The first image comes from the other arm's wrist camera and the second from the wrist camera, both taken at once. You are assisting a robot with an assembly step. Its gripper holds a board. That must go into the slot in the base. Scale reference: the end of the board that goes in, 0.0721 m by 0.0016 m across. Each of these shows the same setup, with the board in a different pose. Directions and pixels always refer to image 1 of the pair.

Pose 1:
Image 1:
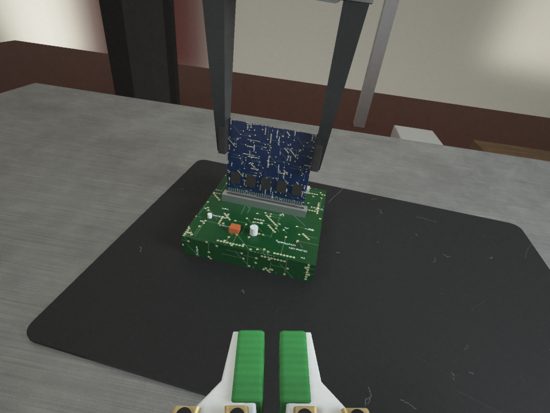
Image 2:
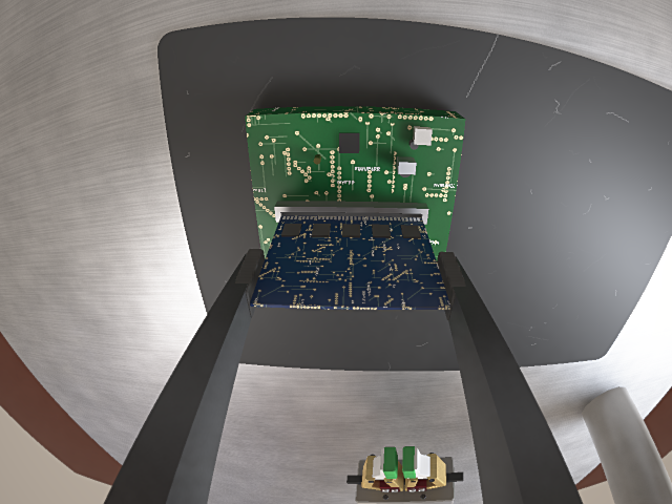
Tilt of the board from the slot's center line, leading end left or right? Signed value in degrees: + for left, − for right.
0
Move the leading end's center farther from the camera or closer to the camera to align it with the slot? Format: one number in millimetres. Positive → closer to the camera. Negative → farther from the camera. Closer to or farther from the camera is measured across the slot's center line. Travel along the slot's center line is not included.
0.0
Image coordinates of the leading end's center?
[264, 197]
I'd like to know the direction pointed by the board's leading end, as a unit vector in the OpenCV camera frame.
[-0.11, 0.82, 0.56]

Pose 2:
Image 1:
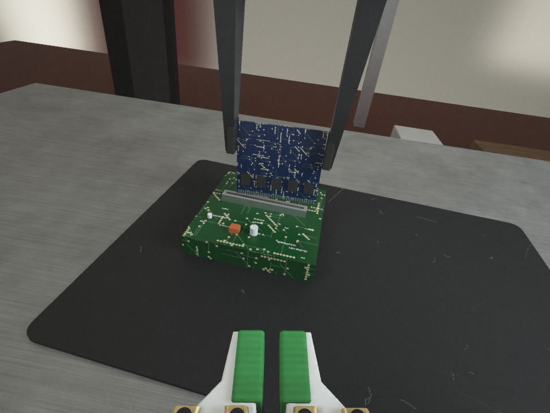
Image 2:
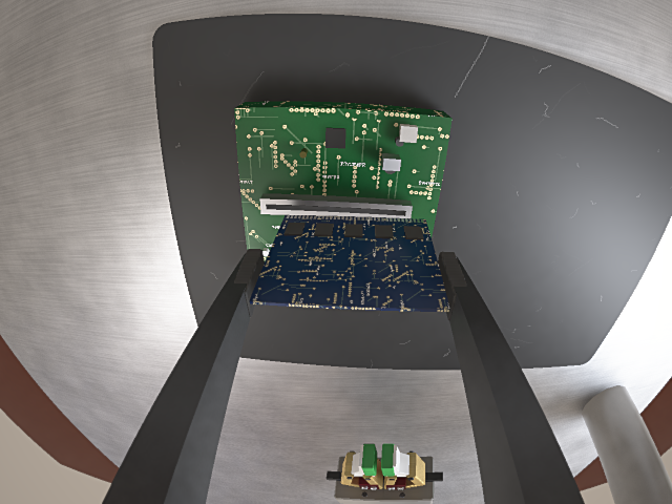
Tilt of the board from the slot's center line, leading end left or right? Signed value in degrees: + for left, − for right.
-2
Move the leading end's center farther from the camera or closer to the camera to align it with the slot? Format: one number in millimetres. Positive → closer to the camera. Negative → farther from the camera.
-2.9
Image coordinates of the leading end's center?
[275, 198]
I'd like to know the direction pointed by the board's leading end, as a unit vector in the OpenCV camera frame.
[-0.07, 0.83, 0.56]
